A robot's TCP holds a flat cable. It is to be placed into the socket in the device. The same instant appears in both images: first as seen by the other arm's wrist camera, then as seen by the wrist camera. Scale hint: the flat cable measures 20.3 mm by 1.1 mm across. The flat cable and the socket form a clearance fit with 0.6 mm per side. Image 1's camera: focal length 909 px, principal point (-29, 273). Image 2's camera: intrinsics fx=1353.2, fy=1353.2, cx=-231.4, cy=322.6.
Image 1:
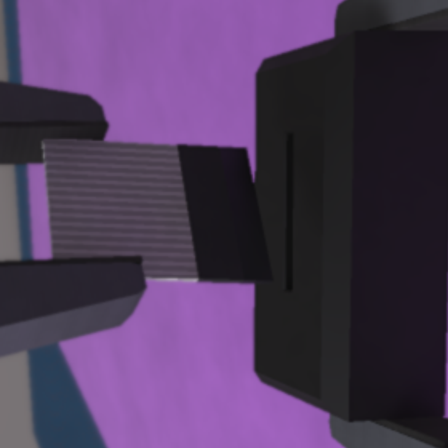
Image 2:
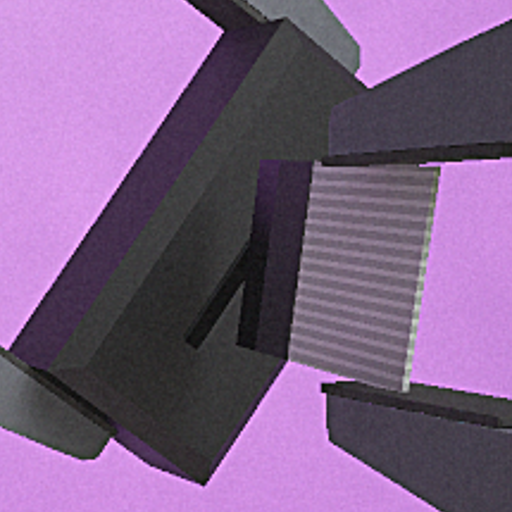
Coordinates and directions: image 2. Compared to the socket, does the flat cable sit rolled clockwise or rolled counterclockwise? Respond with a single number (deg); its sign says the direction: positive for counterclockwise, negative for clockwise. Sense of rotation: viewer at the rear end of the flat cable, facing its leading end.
+31.0
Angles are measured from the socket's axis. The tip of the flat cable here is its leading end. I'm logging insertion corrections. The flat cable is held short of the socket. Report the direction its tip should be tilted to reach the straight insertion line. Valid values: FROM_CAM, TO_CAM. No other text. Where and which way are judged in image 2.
TO_CAM
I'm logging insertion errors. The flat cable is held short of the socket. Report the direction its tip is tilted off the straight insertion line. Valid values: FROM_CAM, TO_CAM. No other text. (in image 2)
FROM_CAM
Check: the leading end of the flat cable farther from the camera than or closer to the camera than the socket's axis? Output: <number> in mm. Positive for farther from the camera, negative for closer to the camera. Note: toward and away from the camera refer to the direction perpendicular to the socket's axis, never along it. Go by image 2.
-2.6
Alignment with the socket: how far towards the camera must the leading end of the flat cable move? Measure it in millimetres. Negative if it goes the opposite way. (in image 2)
-2.6
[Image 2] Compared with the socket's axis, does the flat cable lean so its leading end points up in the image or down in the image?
up
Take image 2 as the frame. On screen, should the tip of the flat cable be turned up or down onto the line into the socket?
down
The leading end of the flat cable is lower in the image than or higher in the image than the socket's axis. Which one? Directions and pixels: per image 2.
higher
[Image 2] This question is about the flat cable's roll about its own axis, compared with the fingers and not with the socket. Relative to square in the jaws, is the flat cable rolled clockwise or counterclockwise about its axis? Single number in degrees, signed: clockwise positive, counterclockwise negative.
+5.7
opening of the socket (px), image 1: (288, 212)
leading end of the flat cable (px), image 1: (258, 213)
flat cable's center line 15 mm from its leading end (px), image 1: (149, 209)
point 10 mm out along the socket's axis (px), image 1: (218, 214)
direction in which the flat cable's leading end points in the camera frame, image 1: [0.99, 0.03, 0.14]
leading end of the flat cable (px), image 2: (252, 253)
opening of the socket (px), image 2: (243, 266)
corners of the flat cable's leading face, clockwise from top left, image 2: (260, 159), (269, 160), (245, 345), (236, 345)
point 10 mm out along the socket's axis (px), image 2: (295, 270)
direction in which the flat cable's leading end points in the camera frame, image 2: [-0.17, -0.14, 0.98]
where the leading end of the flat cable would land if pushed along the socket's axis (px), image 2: (224, 251)
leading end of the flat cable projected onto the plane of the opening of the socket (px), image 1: (299, 212)
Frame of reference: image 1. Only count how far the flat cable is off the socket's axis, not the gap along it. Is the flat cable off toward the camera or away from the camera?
toward the camera
